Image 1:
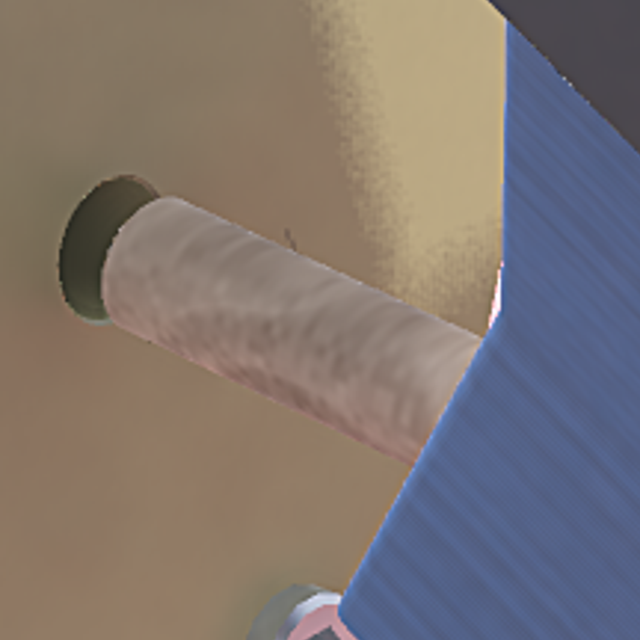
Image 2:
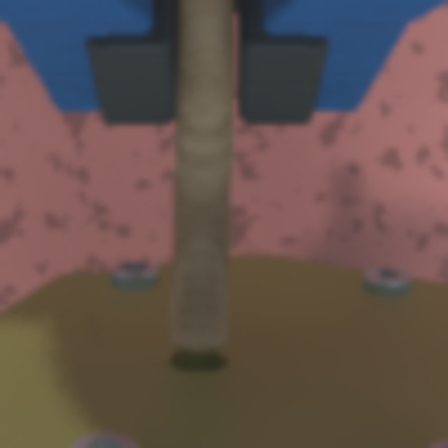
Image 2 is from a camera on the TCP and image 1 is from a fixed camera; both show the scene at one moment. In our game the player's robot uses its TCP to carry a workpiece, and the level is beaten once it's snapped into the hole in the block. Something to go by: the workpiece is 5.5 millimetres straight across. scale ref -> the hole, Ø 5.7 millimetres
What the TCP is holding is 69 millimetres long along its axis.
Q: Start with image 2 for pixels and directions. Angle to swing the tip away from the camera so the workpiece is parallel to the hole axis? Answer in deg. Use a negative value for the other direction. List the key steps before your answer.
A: If it were straight, the workpiece would be seen about 67° from end-on
It's seen about 74° from end-on
Its tail end leans 74 - 67 = 7° further from the camera, so its tip points nearer to the camera
=> 7
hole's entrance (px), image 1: (113, 250)
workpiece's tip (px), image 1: (142, 259)
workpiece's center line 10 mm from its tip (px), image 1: (332, 348)
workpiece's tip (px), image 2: (198, 344)
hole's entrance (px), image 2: (197, 359)
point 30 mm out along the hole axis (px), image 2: (206, 53)
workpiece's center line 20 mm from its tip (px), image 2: (203, 139)
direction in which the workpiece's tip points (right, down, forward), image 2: [-0.02, 0.96, 0.26]
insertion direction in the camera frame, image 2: [-0.03, 0.92, 0.38]
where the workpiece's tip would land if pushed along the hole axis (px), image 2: (198, 360)
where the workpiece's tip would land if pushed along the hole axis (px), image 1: (112, 249)
